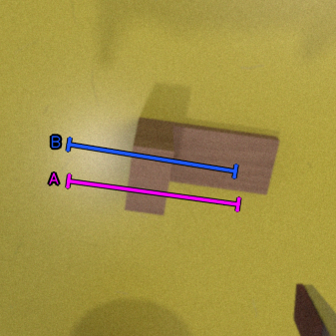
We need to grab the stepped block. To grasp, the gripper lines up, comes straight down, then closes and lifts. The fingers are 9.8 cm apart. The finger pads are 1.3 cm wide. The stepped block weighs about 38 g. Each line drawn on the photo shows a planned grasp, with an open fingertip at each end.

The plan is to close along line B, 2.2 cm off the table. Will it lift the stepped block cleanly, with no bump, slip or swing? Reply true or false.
true
